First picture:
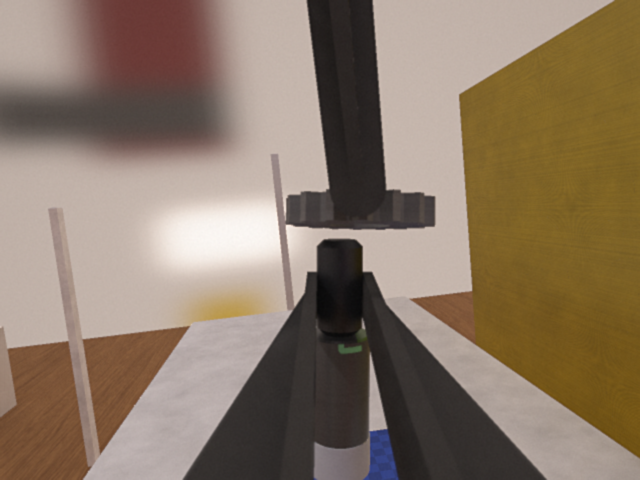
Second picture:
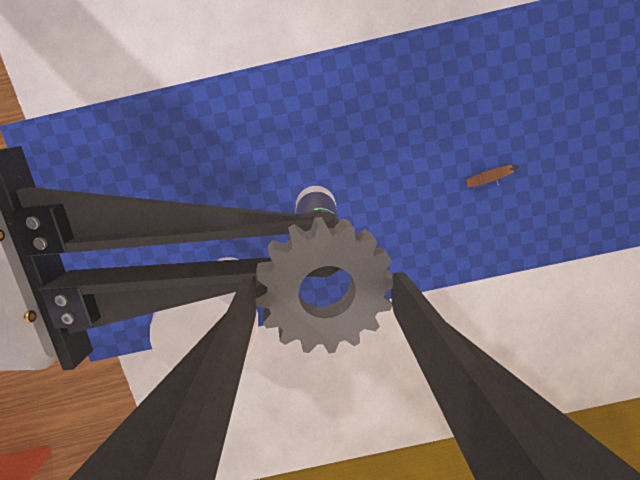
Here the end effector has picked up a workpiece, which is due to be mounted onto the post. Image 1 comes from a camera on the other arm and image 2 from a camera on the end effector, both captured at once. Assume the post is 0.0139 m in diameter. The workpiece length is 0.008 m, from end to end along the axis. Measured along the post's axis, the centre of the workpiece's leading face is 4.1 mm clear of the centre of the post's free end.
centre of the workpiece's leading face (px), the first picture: [359, 225]
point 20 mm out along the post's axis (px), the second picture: [325, 287]
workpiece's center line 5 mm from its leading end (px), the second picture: [325, 288]
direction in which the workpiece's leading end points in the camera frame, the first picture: [-0.02, 1.00, -0.03]
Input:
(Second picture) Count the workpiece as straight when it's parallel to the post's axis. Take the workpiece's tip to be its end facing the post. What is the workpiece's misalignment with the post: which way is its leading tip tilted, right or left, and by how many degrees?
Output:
Left, 6 degrees
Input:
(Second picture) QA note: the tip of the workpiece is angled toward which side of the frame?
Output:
Left
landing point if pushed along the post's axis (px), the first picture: [359, 239]
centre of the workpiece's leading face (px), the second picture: [323, 281]
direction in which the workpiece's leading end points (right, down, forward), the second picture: [-0.15, -0.33, 0.93]
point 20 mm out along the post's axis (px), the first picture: [340, 171]
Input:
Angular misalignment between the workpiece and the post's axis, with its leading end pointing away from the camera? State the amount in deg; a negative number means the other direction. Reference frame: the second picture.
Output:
-1
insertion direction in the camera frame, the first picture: [0.00, 1.00, 0.08]
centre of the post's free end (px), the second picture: [322, 260]
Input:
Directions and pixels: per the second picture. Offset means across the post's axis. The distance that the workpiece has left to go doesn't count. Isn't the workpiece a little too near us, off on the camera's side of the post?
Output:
No
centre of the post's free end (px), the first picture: [339, 239]
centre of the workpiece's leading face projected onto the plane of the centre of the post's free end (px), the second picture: [322, 276]
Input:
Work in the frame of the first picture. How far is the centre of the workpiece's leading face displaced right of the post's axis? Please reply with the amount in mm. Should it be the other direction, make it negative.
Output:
5.8
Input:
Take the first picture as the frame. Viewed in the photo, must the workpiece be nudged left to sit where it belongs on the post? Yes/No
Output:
Yes
